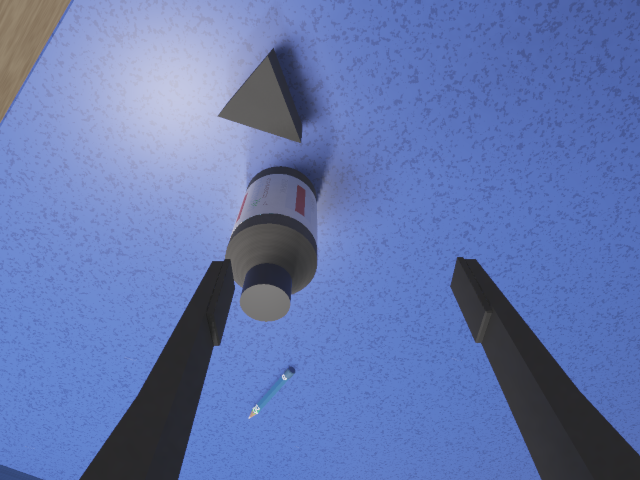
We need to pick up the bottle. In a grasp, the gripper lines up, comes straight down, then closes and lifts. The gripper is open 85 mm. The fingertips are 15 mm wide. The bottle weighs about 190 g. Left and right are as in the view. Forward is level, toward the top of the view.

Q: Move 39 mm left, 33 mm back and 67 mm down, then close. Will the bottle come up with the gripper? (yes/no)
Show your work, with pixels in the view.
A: Open fingertips: (192, 247) and (339, 245)
Their height above the table: 99 mm
Way in: clear.
The fingers overlap it by 25 mm from their tips.
They meet a corner or a slope.
That's too steep for friction to hold.
Answer: no

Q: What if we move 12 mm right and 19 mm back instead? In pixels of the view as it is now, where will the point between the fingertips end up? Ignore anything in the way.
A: (370, 309)

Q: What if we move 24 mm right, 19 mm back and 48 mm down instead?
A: (382, 243)
